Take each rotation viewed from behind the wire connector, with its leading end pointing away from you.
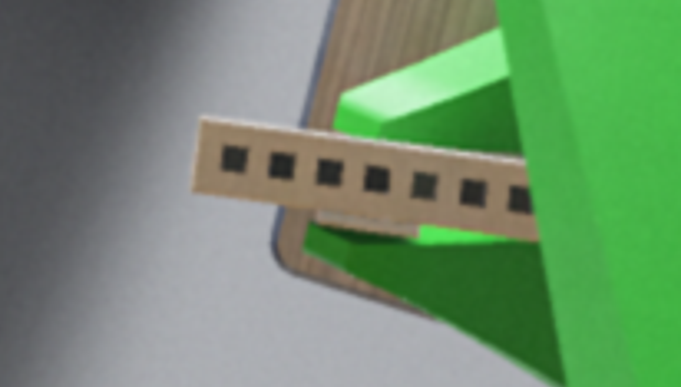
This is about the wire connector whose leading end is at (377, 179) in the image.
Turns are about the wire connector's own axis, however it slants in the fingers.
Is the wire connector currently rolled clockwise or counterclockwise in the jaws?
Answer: clockwise
